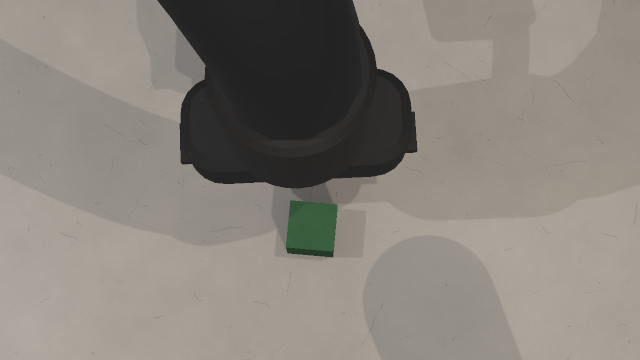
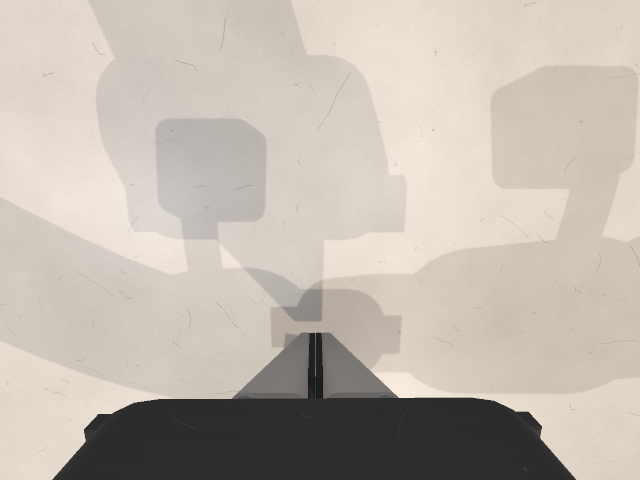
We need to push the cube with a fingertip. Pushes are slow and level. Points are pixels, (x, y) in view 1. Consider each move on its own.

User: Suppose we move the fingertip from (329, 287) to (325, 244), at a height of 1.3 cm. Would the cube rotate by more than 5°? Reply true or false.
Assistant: true

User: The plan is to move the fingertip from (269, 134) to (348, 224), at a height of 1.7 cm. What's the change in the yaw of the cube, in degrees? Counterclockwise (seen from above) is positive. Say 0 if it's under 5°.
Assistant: -36

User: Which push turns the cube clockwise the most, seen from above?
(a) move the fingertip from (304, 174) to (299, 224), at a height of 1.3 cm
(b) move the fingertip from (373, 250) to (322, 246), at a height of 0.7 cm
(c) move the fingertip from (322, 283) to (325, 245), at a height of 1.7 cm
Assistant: (b)
